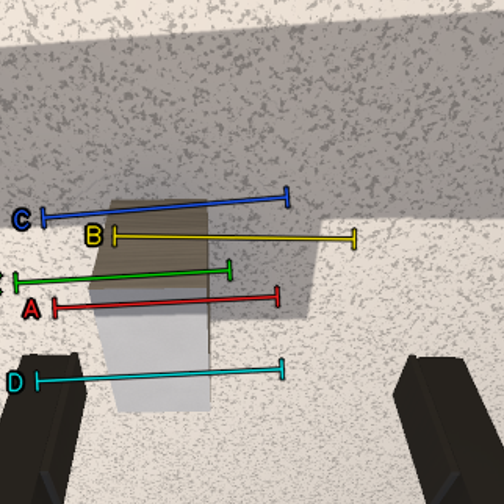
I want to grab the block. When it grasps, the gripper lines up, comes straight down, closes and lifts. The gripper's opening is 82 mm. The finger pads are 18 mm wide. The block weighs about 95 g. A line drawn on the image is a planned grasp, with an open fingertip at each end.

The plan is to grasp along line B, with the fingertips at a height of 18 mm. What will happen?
A finger hits the block on the way in.
